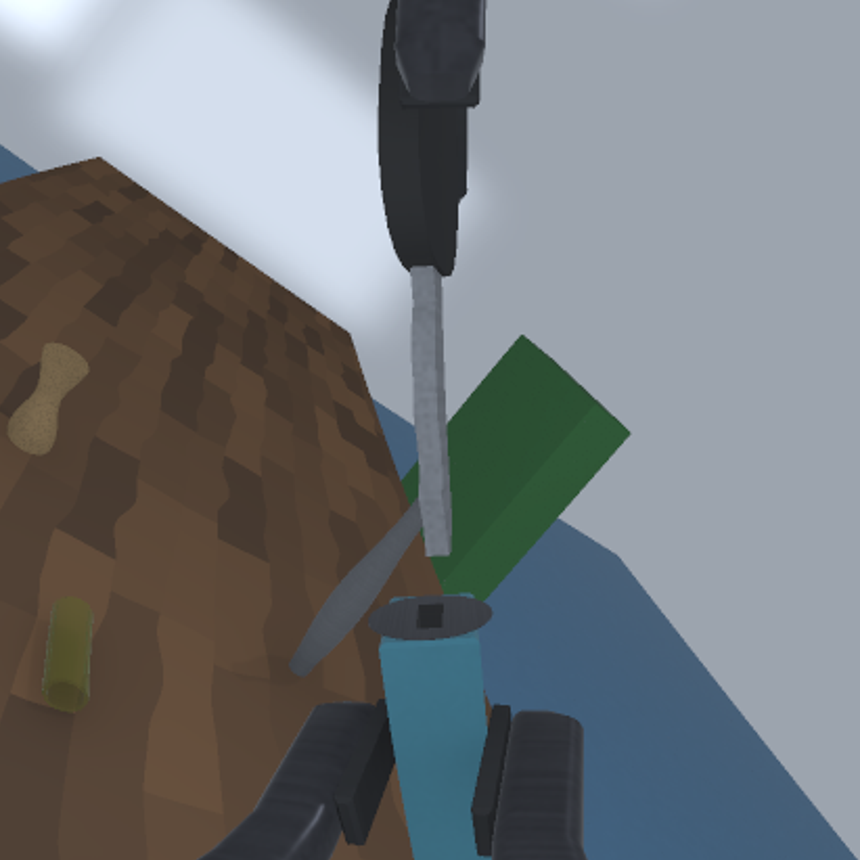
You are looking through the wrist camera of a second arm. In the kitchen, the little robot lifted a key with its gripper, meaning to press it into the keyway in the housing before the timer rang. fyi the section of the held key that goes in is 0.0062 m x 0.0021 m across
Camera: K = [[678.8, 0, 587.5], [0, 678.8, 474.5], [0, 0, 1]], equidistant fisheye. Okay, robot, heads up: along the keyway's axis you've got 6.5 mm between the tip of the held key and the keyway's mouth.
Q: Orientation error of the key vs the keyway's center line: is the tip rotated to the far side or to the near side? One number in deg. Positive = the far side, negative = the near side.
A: -3
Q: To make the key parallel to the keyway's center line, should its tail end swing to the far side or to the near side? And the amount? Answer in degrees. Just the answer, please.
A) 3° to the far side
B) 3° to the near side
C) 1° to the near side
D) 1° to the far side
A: B
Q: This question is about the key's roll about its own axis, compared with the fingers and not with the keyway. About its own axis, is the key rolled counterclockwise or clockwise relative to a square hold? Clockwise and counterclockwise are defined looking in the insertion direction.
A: clockwise
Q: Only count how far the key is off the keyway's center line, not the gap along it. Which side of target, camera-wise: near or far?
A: Near.
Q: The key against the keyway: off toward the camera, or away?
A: toward the camera
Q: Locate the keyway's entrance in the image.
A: [430, 616]
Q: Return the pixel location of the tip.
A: [438, 553]
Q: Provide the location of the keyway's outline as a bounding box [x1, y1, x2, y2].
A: [415, 603, 443, 629]
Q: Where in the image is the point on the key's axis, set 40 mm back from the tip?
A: [425, 130]
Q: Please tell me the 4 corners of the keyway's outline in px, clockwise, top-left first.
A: [418, 605], [443, 603], [443, 627], [415, 629]
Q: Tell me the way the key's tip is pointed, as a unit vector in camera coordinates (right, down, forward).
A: [0.03, 0.99, 0.12]
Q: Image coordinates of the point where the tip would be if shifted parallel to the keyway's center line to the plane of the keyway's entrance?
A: [444, 618]
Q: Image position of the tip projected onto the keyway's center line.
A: [424, 551]
